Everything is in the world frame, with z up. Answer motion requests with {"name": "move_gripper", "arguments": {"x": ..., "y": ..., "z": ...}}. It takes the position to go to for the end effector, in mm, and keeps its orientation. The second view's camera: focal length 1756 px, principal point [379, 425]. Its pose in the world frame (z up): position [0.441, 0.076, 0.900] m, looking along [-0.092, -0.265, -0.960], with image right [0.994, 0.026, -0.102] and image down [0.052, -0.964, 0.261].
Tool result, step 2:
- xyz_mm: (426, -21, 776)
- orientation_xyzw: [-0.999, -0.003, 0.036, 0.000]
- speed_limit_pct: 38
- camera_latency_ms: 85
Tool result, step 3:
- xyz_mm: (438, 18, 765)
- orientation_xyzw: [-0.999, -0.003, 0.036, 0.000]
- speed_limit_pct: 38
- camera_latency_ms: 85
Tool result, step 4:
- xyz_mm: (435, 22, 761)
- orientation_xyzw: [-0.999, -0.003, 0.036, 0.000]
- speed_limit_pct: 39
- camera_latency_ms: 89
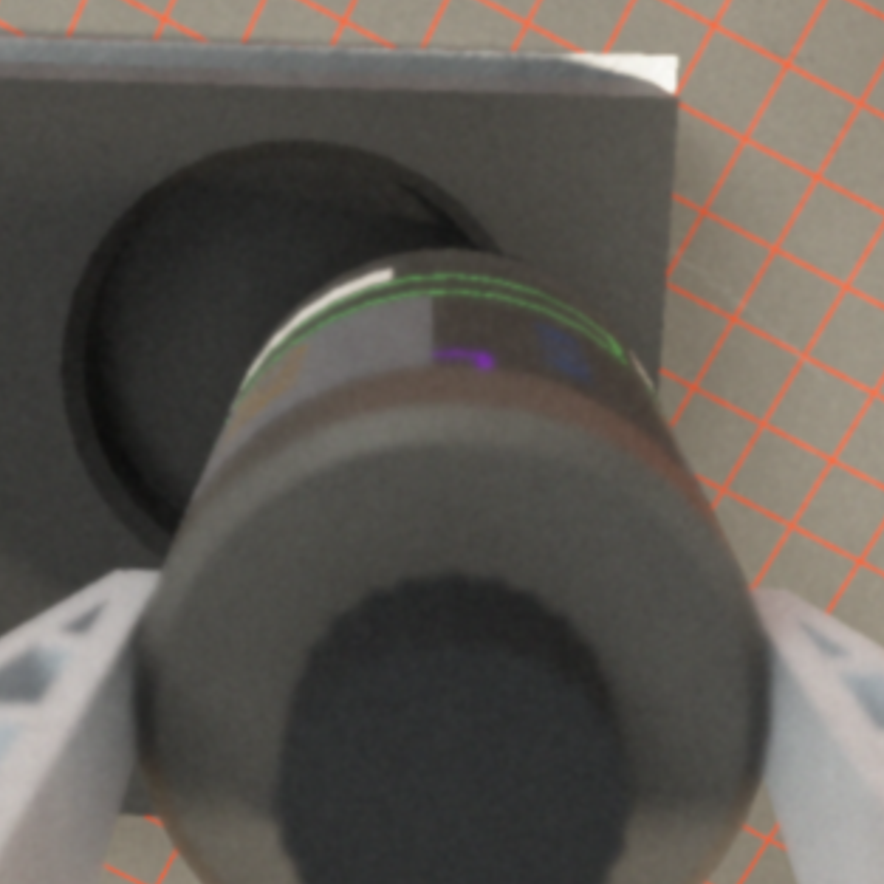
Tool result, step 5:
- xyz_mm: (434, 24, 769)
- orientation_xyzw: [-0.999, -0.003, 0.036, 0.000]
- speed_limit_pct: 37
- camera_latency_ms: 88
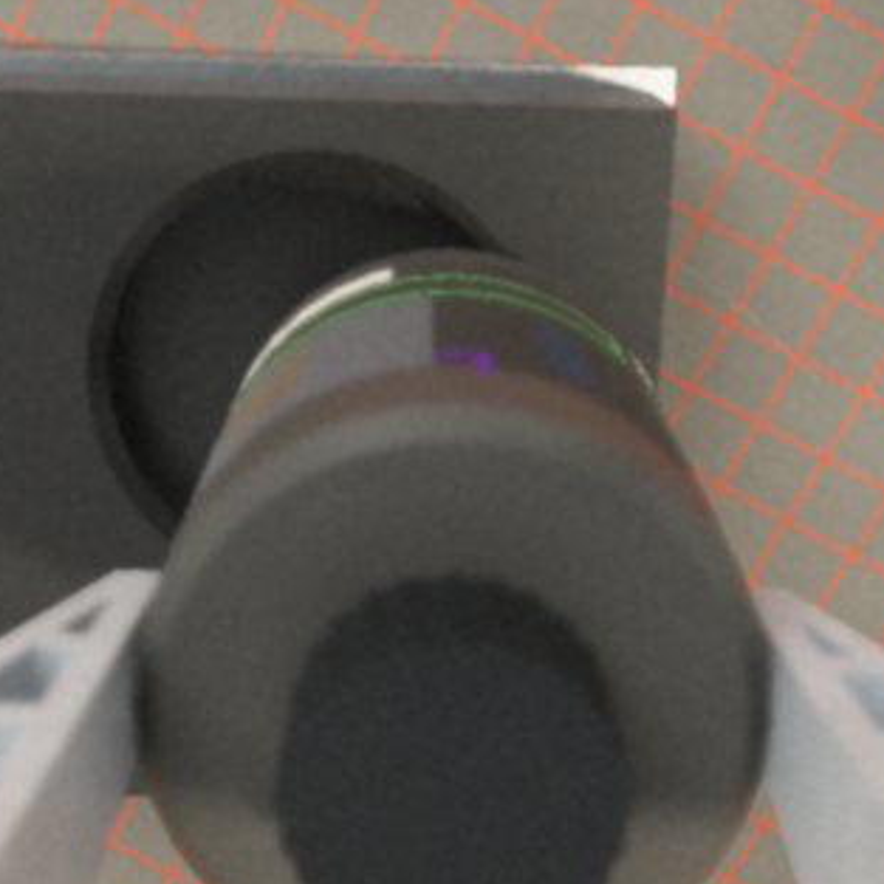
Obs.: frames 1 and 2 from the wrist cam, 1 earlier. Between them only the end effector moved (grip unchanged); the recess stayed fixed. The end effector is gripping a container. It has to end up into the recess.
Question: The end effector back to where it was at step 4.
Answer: {"name": "move_gripper", "arguments": {"x": 435, "y": 22, "z": 761}}

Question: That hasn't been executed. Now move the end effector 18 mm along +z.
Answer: {"name": "move_gripper", "arguments": {"x": 434, "y": 24, "z": 787}}

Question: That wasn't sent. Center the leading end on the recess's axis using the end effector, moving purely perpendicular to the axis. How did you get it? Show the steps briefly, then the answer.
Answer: Now at (434, 24, 769)
Move by (-15, 6, 1)
x: 434 - 15 = 419
y: 24 + 6 = 30
z: 769 + 1 = 770
Answer: {"name": "move_gripper", "arguments": {"x": 419, "y": 30, "z": 770}}
